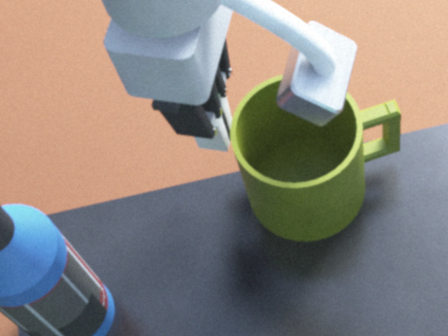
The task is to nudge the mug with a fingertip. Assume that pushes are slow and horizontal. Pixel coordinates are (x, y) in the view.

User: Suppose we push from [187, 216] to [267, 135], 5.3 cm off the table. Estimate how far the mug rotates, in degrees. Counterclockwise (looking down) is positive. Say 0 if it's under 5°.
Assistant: -32
